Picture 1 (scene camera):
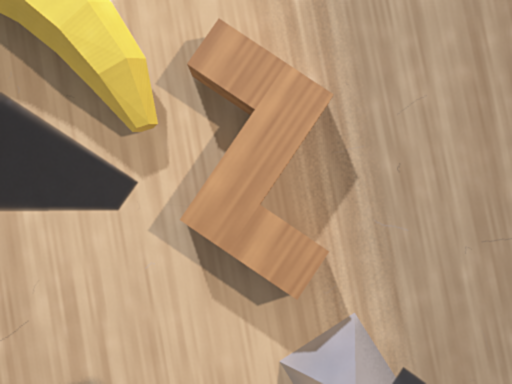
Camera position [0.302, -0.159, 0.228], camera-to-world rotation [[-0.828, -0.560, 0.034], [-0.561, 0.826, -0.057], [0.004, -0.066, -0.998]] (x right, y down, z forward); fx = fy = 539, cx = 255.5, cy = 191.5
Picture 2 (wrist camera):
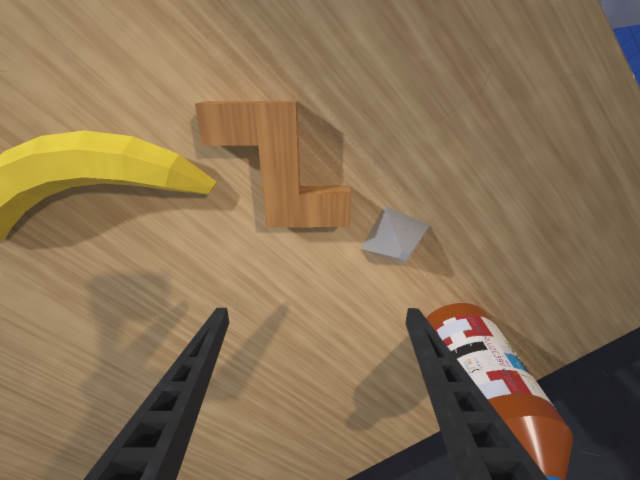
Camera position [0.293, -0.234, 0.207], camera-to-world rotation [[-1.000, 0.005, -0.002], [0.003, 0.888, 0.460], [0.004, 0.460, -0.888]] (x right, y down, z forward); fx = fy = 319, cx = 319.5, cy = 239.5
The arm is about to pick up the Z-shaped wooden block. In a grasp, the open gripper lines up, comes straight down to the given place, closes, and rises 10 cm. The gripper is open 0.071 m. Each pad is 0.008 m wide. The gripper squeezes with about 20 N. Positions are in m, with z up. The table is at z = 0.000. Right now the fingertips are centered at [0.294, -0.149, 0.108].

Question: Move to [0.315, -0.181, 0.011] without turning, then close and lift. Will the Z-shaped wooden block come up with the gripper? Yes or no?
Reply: Yes

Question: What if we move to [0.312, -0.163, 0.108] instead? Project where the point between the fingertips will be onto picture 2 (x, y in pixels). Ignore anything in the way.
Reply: [270, 286]

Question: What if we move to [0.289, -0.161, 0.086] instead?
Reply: [327, 260]

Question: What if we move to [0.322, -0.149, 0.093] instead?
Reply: [253, 292]

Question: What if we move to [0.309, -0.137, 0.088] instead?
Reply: [285, 307]
